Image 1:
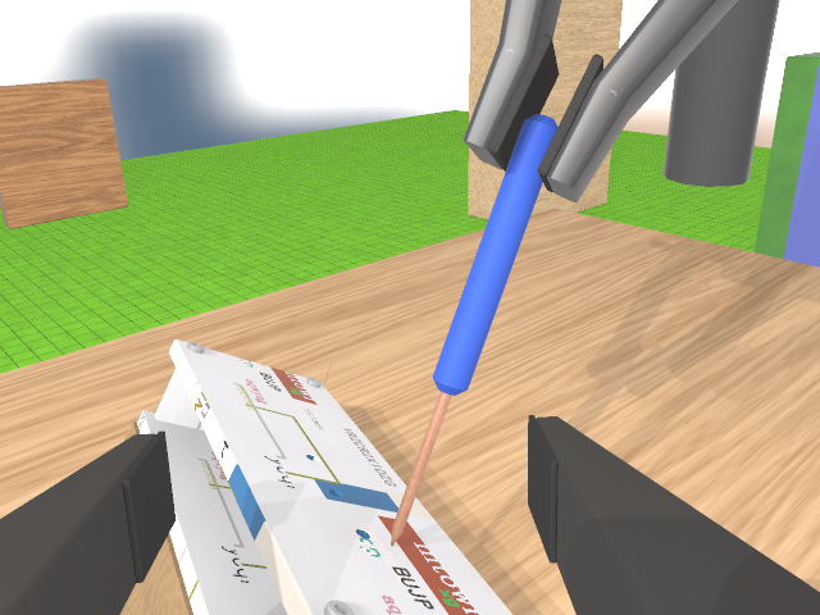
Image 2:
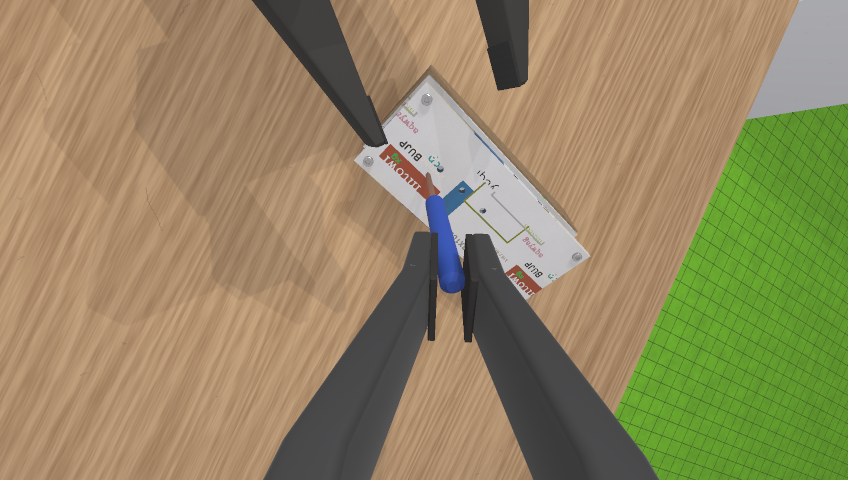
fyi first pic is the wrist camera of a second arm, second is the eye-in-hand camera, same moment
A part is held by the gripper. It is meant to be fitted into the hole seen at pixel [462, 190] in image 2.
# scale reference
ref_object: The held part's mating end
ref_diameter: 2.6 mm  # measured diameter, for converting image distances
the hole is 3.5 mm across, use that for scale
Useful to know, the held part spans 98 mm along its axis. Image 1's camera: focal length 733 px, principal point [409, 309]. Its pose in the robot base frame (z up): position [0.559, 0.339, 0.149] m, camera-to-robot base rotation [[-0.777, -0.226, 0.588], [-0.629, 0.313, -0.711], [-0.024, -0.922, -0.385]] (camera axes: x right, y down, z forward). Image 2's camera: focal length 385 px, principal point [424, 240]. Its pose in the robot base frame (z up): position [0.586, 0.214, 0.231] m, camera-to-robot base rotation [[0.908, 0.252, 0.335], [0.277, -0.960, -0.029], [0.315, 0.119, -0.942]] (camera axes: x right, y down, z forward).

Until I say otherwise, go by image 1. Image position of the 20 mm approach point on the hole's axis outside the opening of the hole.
[371, 419]
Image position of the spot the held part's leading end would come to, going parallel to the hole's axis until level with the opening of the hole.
[391, 546]
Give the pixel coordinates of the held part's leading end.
[391, 545]
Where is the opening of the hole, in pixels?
[336, 492]
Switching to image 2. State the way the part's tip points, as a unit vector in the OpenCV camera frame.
[-0.07, -0.50, 0.86]
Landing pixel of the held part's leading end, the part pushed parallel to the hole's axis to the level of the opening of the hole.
[427, 172]
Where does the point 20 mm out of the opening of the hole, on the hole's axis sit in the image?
[463, 206]
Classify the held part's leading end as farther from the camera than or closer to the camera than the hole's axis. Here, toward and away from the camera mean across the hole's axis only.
closer
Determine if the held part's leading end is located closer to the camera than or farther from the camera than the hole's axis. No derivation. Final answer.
closer
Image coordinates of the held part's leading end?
[427, 172]
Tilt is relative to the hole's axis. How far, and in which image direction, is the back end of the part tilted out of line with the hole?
7° to the right
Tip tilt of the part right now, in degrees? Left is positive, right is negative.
+7°
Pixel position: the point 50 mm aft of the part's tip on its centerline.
[437, 215]
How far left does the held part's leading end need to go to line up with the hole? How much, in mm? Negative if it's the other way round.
-18
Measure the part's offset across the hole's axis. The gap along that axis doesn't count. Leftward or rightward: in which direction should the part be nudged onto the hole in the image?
Rightward
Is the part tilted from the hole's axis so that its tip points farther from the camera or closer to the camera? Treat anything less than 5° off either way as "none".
none
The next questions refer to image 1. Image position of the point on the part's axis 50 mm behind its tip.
[467, 333]
